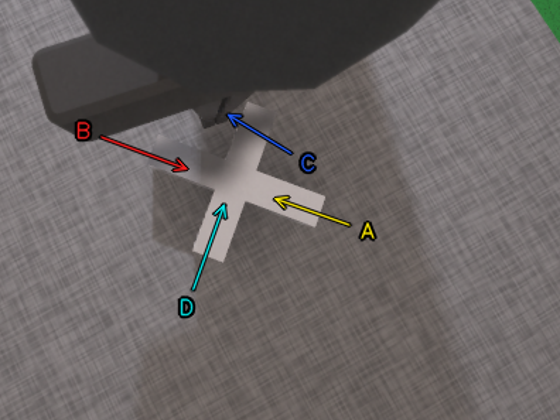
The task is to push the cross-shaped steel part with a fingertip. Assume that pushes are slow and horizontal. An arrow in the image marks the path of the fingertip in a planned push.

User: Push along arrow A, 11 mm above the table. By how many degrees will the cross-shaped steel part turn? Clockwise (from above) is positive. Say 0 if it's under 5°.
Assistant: 0

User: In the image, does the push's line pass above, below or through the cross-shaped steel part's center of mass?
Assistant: Through it

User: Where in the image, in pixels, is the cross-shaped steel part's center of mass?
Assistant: [233, 181]

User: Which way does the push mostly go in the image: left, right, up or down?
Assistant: left
